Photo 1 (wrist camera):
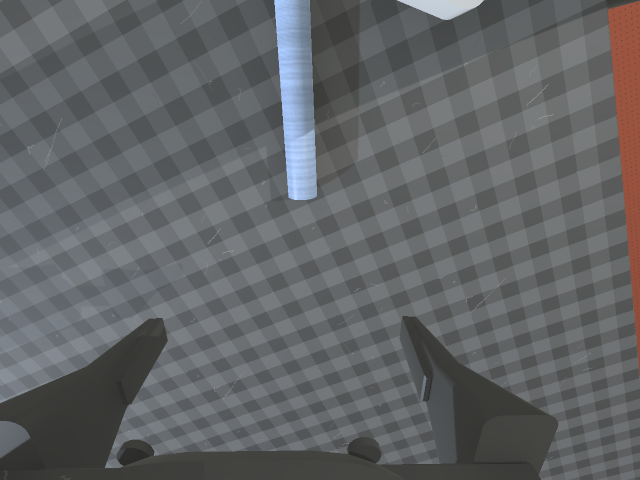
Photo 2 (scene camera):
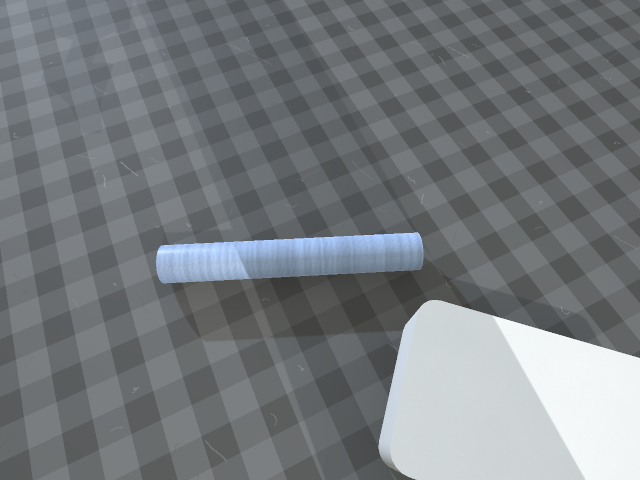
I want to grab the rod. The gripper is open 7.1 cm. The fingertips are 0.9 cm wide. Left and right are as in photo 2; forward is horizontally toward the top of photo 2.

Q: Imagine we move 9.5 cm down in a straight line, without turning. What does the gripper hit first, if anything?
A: Nothing
